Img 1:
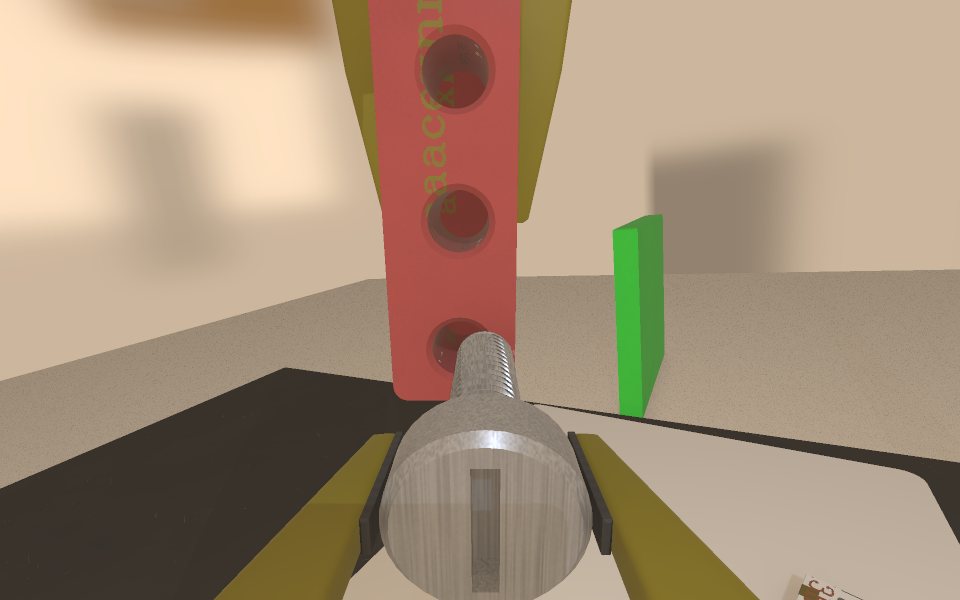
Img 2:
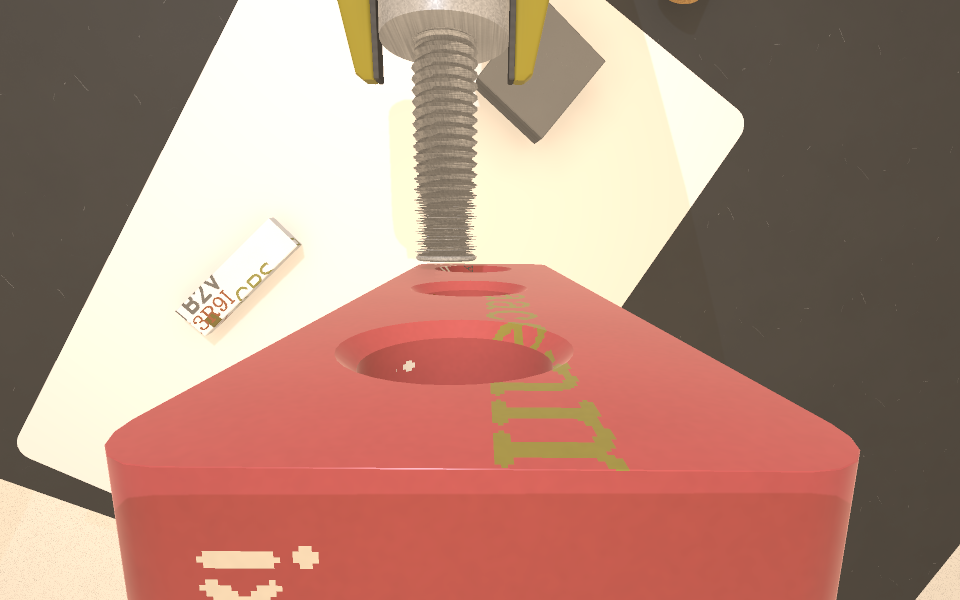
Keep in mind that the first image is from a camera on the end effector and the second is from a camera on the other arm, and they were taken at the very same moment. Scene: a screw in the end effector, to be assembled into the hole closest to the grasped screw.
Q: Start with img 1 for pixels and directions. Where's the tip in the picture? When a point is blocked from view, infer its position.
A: (484, 356)
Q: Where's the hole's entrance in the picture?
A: (460, 350)
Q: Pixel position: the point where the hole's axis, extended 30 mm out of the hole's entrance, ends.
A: (455, 389)
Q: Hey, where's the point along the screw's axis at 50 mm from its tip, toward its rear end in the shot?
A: (485, 437)
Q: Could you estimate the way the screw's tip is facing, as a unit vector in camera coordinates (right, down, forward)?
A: [0.01, -0.26, 0.97]
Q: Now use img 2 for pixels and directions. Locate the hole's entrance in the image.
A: (473, 268)
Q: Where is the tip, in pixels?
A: (446, 260)
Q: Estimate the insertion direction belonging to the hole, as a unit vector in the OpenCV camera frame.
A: [-0.01, 0.99, 0.16]
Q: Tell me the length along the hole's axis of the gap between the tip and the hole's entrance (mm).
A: 2.6 mm
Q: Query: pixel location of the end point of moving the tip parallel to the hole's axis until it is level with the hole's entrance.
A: (446, 268)
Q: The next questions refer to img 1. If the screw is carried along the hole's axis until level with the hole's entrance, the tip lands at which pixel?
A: (484, 353)
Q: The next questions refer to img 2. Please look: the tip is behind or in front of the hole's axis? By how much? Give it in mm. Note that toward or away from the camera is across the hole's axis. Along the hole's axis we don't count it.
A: Behind, 1.6 mm
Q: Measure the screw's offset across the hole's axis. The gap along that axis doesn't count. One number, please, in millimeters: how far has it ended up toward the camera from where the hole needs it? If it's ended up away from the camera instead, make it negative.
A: -1.6 mm
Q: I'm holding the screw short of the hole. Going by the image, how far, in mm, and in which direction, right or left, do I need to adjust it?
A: 8.6 mm, right
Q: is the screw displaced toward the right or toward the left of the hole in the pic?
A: toward the left
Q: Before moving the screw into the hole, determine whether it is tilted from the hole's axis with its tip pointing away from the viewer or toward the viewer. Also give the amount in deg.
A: 0.0 degrees
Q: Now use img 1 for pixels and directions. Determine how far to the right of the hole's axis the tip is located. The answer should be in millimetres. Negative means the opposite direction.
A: +8.8
